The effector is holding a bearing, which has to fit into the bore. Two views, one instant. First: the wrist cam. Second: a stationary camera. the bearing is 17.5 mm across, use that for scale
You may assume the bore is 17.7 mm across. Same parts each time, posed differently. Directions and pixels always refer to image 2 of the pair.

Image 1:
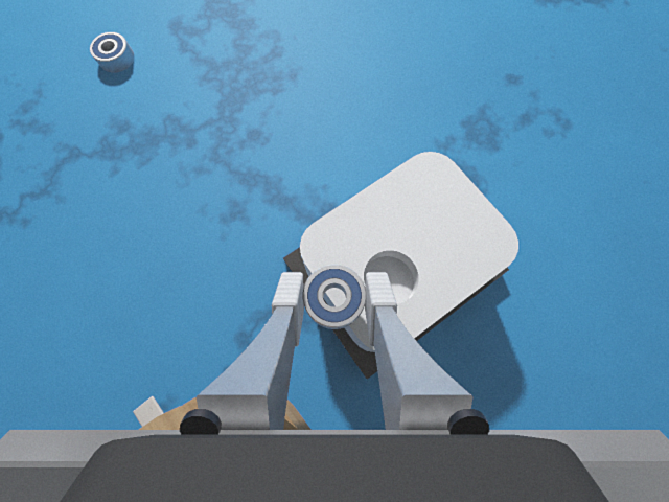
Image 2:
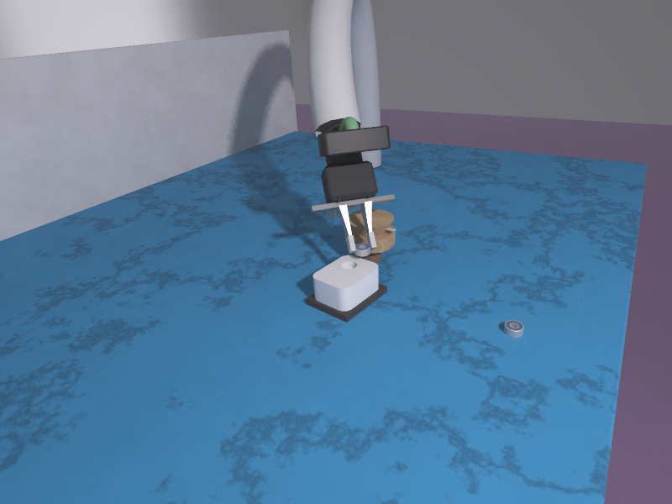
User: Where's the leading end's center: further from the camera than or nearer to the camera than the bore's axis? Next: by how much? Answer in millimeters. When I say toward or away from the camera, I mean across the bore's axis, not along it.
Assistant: Further, 12.7 mm
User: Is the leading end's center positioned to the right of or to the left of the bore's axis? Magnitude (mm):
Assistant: Right, 15.4 mm
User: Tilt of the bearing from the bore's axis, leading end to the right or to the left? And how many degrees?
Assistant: 0°

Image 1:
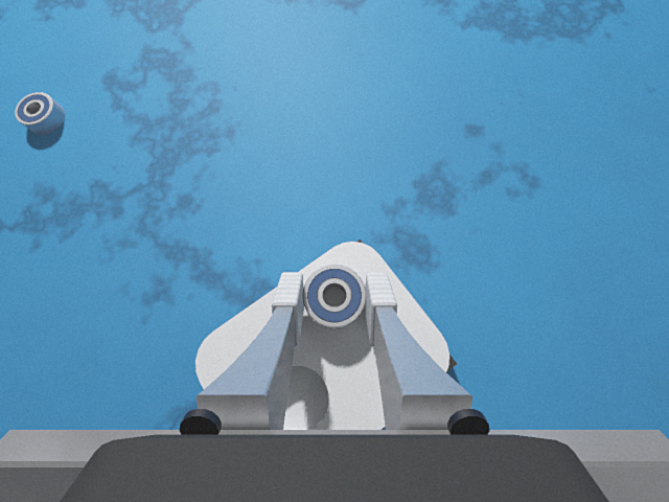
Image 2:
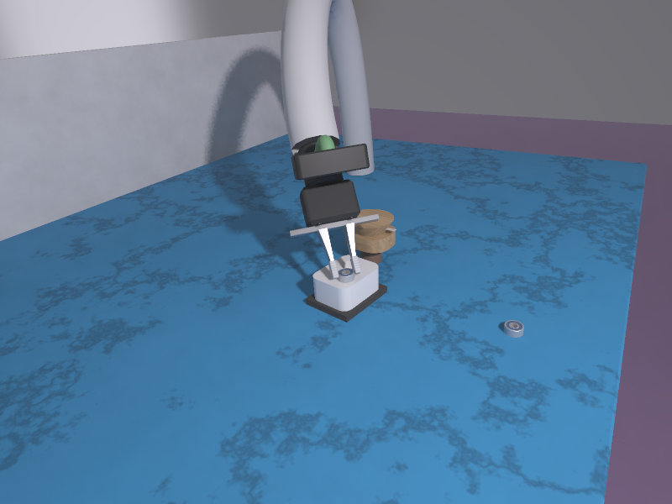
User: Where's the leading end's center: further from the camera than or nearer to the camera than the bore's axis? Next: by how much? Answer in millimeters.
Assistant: Nearer, 29.2 mm
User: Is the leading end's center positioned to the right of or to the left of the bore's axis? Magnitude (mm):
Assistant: Left, 3.4 mm
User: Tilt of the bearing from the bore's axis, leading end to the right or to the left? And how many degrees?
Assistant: Right, 3°

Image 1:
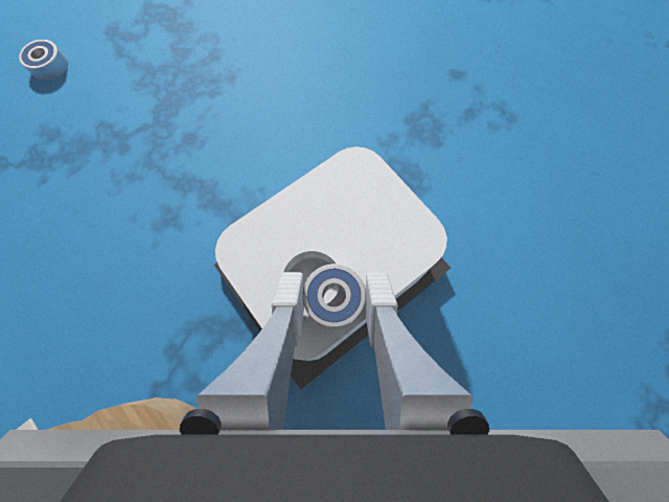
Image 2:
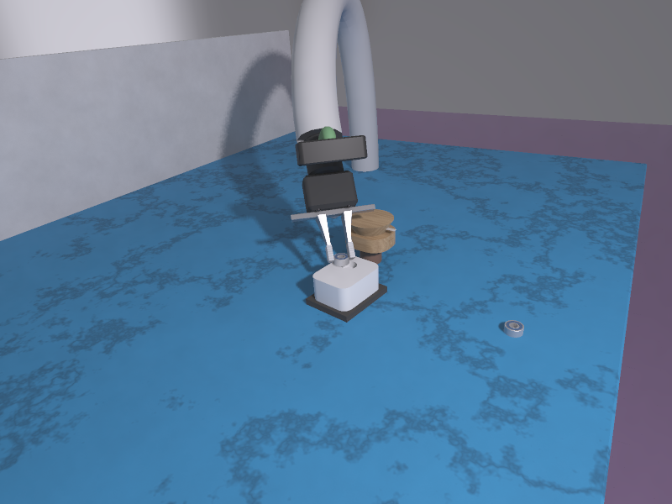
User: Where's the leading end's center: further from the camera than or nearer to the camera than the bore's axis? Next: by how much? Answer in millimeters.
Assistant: Further, 4.7 mm
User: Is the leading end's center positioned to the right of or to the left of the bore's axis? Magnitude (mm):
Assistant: Left, 8.2 mm
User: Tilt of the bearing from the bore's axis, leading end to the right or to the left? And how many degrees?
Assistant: Left, 2°
